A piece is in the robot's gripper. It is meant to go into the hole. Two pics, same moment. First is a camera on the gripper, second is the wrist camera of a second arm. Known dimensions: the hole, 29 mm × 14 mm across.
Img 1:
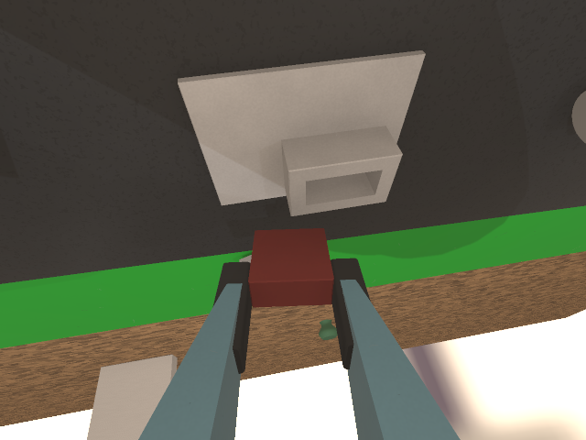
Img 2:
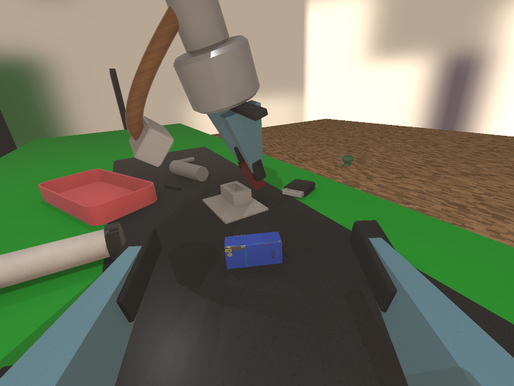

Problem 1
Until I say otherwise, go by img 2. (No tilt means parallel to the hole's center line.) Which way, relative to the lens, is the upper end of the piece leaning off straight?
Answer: Toward the lens
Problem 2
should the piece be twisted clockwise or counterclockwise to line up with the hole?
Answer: counterclockwise
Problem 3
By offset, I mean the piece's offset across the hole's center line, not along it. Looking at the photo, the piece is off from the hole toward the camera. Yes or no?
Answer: Yes
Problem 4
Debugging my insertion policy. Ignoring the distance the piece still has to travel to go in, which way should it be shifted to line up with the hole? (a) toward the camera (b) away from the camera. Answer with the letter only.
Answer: b
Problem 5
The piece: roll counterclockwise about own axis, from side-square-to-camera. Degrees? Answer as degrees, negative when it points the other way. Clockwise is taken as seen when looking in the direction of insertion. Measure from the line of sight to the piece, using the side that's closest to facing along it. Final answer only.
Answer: 19
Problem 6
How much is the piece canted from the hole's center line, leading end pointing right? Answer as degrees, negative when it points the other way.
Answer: 13
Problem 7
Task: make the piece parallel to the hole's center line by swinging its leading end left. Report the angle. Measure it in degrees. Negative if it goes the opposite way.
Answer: 13
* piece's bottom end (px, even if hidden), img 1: (289, 241)
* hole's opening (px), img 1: (342, 188)
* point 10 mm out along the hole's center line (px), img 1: (350, 208)
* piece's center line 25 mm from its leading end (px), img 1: (291, 286)
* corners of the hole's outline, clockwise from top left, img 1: (305, 181), (382, 169), (375, 194), (305, 205)
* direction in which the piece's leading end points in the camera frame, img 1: [-0.03, -0.57, 0.82]
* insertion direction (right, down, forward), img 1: [-0.17, -0.79, 0.59]
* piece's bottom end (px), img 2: (255, 183)
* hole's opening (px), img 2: (235, 187)
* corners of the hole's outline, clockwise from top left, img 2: (225, 185), (235, 182), (244, 188), (235, 191)
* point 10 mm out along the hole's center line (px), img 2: (234, 180)
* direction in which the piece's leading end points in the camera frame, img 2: [0.27, 0.75, 0.61]
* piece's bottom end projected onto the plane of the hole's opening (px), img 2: (256, 188)
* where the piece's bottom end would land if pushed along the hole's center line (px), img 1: (287, 226)
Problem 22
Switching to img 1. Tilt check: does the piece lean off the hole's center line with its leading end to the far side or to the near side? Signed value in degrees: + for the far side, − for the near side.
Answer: 20
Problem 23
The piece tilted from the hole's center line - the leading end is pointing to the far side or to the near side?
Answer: far side
